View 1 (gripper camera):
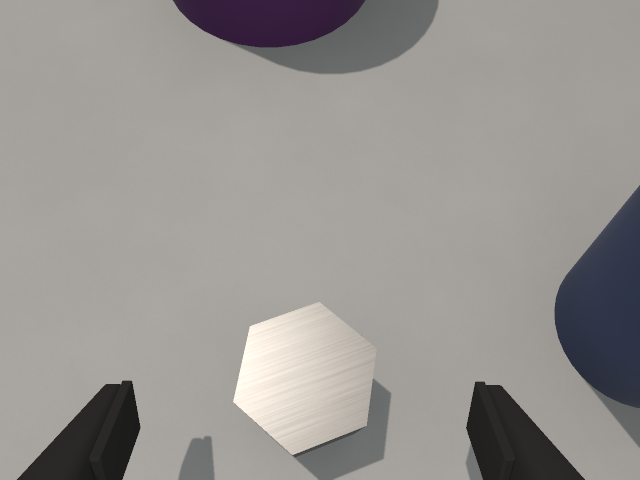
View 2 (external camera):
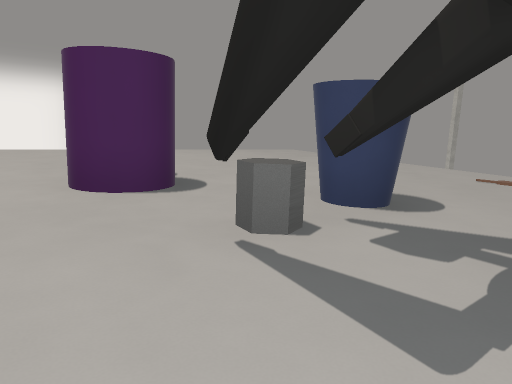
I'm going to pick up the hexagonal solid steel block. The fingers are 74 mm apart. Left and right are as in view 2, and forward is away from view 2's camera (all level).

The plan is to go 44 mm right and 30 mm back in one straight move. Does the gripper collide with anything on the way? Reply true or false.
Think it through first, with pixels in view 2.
Path of the gripper's tip: [281, 148] to [388, 155]
Height above the table: 43 mm to 43 mm
Nothing is in the way.
Answer: false
